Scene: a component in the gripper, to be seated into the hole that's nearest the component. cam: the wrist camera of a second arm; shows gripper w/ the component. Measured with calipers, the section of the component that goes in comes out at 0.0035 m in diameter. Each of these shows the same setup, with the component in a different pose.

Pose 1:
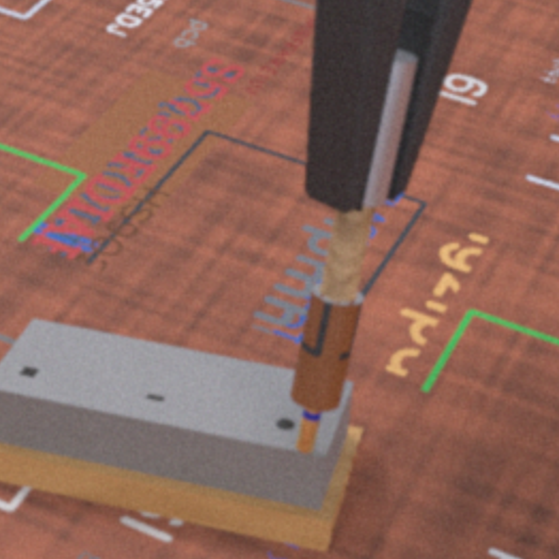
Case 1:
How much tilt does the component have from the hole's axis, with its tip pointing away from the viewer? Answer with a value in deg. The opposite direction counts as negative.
-8
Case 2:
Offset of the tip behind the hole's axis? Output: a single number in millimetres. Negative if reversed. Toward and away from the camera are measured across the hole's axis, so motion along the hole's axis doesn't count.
-8.1
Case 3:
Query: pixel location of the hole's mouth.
(285, 424)
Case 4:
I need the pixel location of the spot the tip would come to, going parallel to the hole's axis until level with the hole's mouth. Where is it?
(304, 452)

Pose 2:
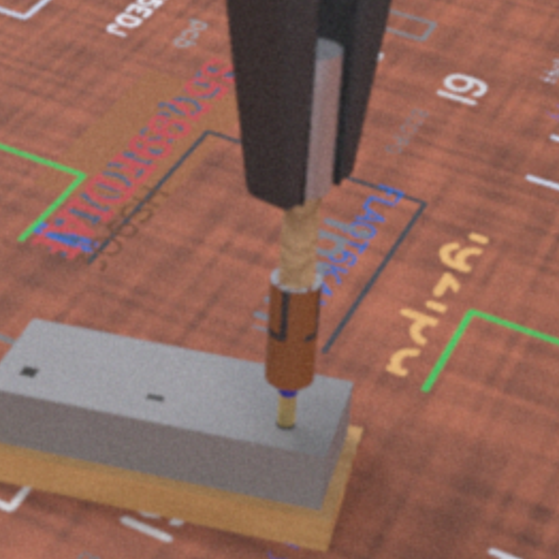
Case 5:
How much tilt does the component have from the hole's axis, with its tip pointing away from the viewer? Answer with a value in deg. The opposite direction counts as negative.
0
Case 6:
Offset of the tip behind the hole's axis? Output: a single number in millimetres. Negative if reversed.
0.0
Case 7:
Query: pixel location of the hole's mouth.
(285, 424)
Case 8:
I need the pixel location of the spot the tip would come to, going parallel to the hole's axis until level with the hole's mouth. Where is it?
(285, 424)

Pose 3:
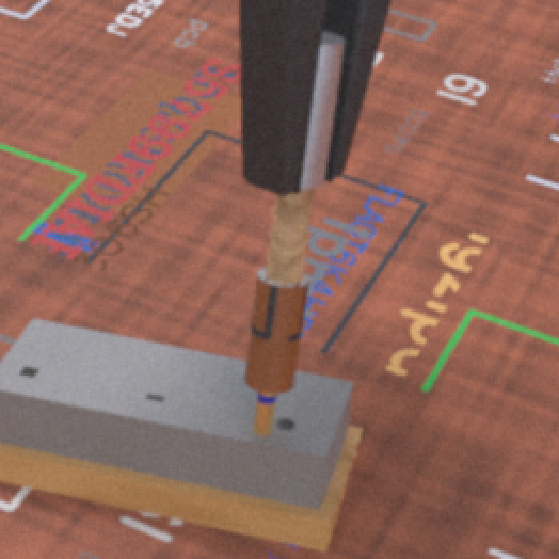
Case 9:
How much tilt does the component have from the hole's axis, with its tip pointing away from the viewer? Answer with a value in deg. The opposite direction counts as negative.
-9
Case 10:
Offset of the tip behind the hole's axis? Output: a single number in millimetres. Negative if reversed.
-3.5
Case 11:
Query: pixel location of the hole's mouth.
(285, 424)
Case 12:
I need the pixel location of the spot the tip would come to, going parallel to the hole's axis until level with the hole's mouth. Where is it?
(261, 433)

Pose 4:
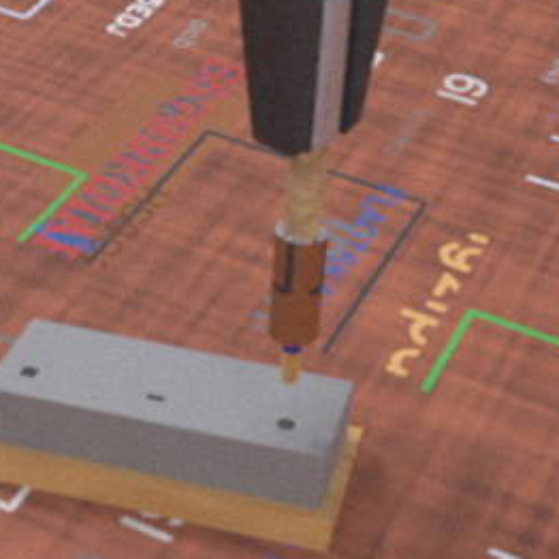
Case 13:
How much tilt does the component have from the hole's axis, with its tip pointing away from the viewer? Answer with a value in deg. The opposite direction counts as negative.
0
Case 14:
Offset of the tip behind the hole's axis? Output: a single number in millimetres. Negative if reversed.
0.0
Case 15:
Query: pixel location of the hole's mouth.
(285, 424)
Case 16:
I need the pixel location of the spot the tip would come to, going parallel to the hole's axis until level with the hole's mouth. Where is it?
(285, 424)

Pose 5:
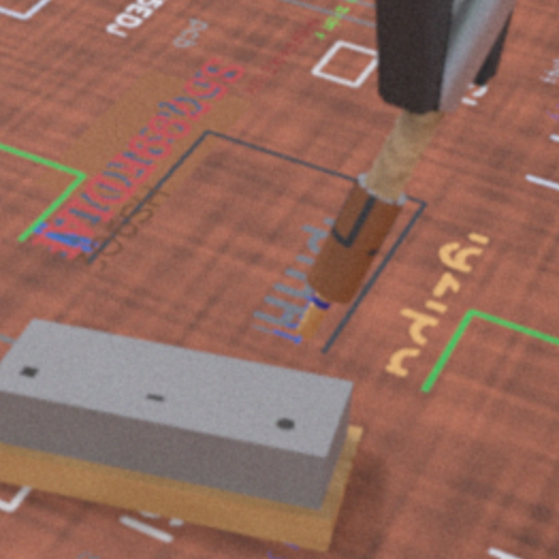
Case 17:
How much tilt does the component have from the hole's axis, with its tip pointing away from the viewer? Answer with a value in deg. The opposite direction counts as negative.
-3
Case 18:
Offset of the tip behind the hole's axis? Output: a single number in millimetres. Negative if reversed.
-1.9
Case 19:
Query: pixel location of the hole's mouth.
(285, 424)
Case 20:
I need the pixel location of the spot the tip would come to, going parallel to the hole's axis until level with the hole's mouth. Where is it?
(295, 431)

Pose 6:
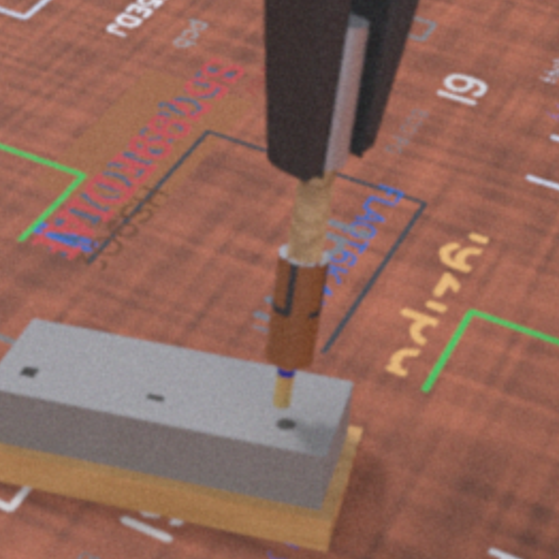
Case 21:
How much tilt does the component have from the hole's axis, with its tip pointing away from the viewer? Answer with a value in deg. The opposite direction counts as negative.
-5
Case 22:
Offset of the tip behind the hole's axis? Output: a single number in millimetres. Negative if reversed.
2.1
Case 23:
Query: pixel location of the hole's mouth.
(285, 424)
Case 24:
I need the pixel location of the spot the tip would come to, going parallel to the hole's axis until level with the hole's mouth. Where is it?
(280, 417)

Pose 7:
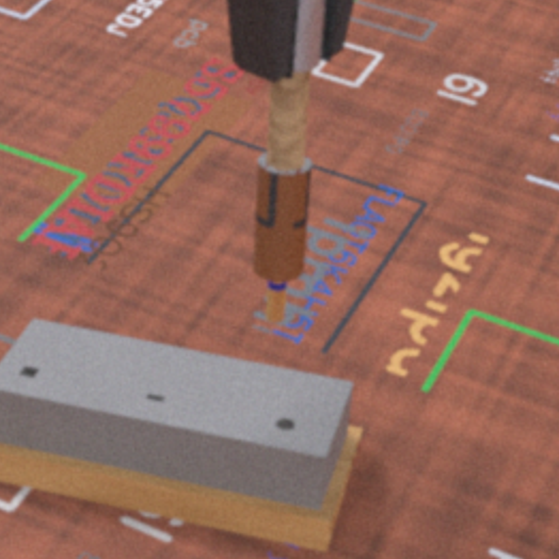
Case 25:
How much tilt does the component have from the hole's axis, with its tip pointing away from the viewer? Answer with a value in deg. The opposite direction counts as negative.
-1
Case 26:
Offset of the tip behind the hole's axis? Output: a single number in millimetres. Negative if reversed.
2.5
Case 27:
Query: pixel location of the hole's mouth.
(285, 424)
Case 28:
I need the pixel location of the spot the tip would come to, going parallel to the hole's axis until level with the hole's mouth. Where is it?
(267, 415)

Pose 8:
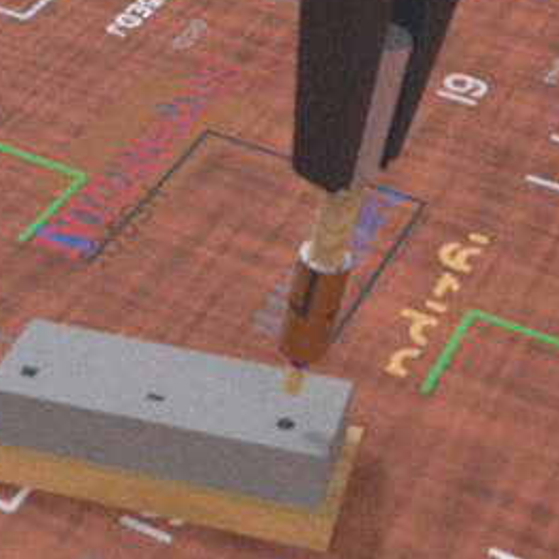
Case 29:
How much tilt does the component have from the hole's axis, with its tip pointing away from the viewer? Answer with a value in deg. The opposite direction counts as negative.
6
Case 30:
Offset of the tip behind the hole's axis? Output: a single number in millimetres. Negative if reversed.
0.9
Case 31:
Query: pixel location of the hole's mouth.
(285, 424)
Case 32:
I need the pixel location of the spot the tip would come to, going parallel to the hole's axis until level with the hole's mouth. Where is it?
(288, 421)
